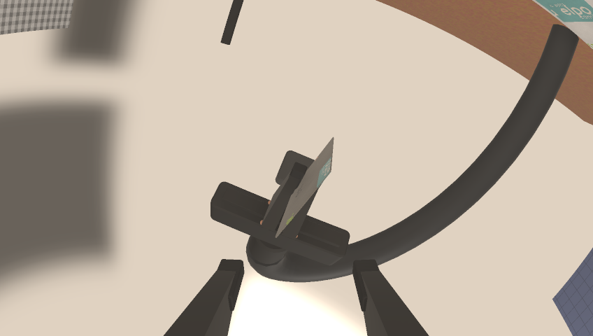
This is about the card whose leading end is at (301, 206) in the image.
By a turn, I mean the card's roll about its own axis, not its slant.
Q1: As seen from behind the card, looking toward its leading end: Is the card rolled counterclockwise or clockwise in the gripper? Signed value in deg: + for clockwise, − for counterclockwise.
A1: -13
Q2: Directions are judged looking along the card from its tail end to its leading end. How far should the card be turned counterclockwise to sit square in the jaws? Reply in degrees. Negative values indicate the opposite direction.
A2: -13
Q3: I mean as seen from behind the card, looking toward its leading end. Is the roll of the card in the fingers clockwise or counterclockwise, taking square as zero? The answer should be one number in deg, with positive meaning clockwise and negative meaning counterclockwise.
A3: -13
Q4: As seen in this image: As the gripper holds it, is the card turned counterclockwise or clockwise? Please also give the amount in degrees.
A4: Clockwise, 13 deg
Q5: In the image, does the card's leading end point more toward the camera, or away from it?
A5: Toward
